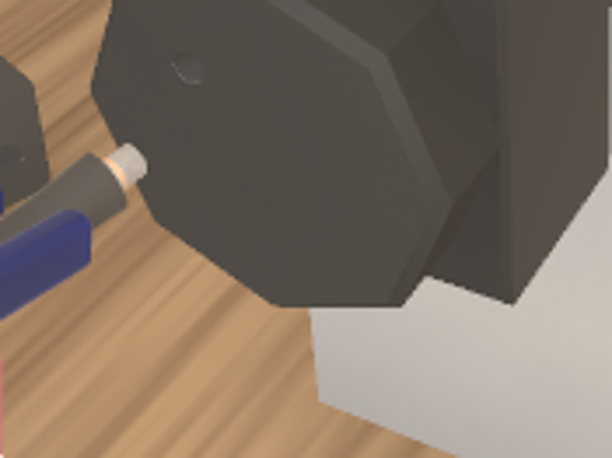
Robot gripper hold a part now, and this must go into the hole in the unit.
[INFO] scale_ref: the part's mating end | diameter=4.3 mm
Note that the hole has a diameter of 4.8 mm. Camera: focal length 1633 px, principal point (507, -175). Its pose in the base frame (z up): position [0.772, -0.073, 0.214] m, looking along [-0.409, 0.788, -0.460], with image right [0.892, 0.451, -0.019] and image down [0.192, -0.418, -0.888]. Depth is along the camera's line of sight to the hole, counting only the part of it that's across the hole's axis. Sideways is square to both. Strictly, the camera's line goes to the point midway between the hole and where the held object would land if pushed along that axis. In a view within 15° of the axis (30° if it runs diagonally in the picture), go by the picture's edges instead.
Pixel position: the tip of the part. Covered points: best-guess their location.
(136, 158)

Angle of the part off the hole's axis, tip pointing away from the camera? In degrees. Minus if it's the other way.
-17

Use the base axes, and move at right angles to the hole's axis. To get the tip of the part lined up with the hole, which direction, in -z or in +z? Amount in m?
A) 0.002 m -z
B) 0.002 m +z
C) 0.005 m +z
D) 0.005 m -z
C

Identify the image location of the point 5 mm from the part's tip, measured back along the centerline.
(102, 183)

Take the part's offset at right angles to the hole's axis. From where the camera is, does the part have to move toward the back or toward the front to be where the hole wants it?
front

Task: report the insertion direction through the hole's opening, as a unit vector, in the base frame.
[0.00, 1.00, 0.00]

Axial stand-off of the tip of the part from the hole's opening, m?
0.013 m

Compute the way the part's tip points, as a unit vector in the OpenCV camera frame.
[0.67, -0.47, 0.58]

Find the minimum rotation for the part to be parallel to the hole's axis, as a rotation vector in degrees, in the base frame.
[-8, 0, 16]

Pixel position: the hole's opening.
(188, 66)

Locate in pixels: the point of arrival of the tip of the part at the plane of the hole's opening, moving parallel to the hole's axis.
(199, 100)

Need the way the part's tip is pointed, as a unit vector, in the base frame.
[0.27, 0.95, 0.14]
